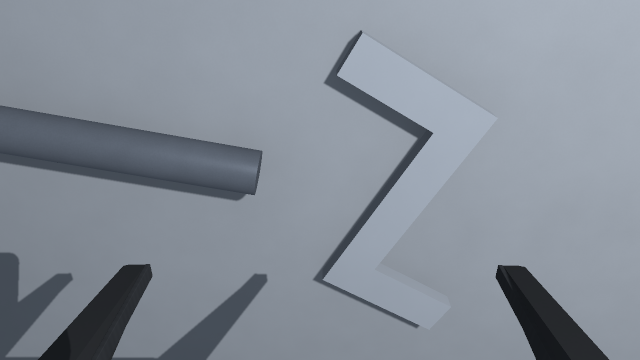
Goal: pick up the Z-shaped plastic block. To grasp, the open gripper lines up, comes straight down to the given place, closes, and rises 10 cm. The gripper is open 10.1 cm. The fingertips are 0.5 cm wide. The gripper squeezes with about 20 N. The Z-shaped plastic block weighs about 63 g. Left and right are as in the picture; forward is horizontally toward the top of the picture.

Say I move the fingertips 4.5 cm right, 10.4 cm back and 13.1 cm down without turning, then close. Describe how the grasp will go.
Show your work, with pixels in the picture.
Open fingertips: (315, 268) and (467, 269)
Their height above the table: 0.4 cm
Way in: clear.
The fingers overlap it by 0.6 cm from their tips.
Width at the pads: 4.1 cm
Once gripped, the pads press on it about 20° from head-on.
Weight: about 63 g
Center of mass: (400, 202), 5.7 cm horizontally from the middle of where it's gripped
The pads can hold that.
Answer: It's held firmly, and lifts cleanly.

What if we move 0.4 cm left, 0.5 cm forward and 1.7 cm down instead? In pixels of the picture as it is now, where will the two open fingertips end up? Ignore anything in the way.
(153, 223) and (467, 224)

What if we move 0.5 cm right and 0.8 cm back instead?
(173, 290) and (508, 291)

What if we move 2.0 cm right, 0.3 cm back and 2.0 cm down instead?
(233, 238) and (534, 239)
